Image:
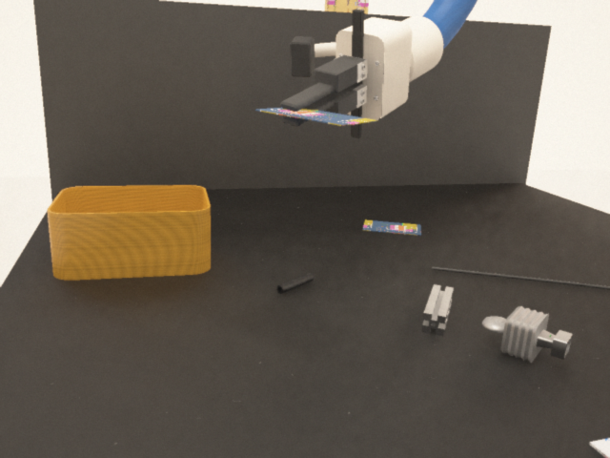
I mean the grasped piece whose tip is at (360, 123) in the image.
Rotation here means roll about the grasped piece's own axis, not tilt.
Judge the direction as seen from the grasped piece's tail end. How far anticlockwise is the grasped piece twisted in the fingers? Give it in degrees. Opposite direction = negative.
17
